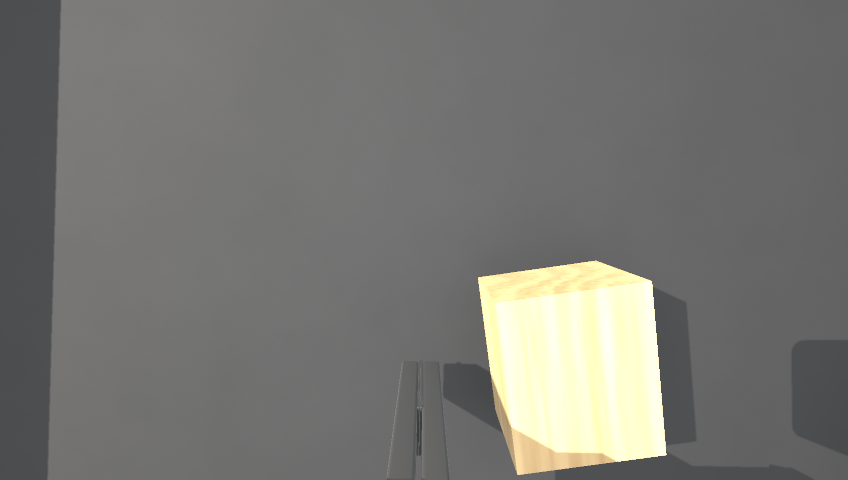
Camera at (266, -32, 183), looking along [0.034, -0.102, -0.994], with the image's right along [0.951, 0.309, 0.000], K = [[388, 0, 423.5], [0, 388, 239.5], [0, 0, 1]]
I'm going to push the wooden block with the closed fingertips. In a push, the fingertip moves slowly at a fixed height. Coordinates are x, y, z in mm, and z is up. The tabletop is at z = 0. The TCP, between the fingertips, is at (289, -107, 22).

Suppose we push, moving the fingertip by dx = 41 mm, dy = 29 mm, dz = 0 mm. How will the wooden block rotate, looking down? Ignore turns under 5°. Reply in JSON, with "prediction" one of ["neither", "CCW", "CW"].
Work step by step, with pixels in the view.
The push goes from (420, 378) to (531, 345).
In the view, it goes mostly right.
The center of mass is at (561, 355).
The push's line passes above the center of mass.
Pushing right, above the center of mass, turns it clockwise.
Answer: {"prediction": "CW"}
